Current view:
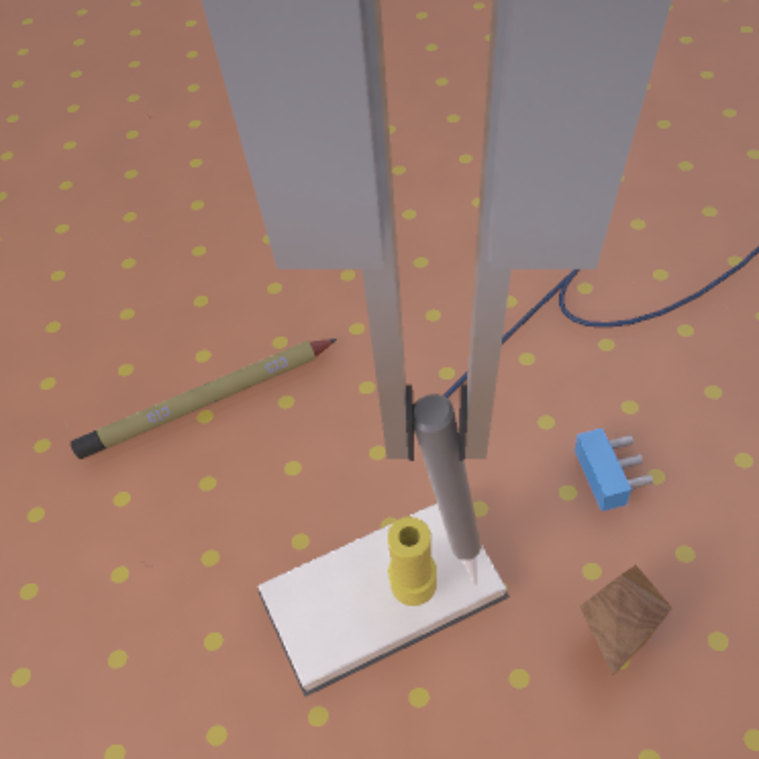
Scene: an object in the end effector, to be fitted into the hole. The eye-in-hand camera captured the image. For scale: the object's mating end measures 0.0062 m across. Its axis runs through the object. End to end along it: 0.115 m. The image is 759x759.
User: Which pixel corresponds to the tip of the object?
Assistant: [476, 584]
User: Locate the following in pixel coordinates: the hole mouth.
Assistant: [409, 536]
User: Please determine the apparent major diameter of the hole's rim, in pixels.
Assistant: 22 px
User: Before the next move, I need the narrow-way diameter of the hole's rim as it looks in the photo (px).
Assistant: 20 px
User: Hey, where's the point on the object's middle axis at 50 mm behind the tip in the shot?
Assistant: [462, 529]
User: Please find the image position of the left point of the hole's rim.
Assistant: [398, 536]
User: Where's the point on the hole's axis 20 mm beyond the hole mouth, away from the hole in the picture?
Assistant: [407, 513]
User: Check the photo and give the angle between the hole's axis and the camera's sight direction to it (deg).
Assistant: 22.8°
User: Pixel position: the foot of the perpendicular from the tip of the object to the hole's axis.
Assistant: [409, 535]
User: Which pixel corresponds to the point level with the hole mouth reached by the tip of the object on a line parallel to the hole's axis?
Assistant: [475, 585]
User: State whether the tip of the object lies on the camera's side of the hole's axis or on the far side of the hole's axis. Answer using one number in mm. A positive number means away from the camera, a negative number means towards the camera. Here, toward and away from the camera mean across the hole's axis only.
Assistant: -18.6
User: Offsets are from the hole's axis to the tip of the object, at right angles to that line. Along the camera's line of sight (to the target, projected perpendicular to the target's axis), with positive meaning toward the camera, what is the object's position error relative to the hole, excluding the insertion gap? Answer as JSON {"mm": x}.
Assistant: {"mm": 18.6}
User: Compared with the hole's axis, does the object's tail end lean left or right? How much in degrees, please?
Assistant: Left, 7.5°
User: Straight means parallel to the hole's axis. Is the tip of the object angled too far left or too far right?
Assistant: Too far right
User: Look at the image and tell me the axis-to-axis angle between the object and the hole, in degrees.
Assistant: 7.5°
